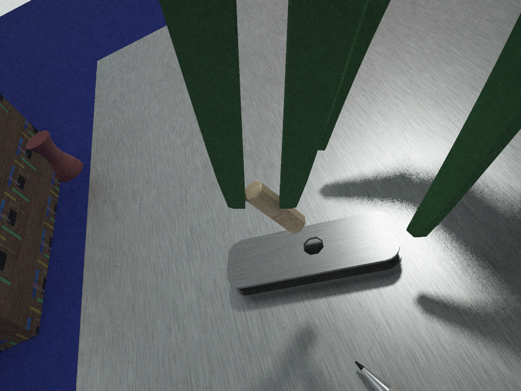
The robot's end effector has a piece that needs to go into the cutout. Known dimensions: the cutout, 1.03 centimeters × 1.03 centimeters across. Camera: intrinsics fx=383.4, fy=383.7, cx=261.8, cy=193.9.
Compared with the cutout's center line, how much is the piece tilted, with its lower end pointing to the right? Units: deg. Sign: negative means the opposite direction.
19.3

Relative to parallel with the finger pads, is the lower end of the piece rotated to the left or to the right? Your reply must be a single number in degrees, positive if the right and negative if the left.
39.4

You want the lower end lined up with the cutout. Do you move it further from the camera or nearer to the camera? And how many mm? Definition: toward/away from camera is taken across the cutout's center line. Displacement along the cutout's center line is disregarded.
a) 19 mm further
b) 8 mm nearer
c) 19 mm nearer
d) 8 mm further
d

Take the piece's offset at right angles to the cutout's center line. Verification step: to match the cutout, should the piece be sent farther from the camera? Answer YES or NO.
YES
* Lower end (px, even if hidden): (297,224)
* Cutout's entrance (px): (313,245)
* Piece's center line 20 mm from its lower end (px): (270,204)
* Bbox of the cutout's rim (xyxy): [303, 237, 323, 254]
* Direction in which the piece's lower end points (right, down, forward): [0.63, 0.48, 0.60]
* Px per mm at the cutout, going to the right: 1.9
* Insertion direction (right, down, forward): [0.34, 0.61, 0.72]
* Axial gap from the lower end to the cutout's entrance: 33 mm
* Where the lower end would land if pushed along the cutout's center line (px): (314,259)
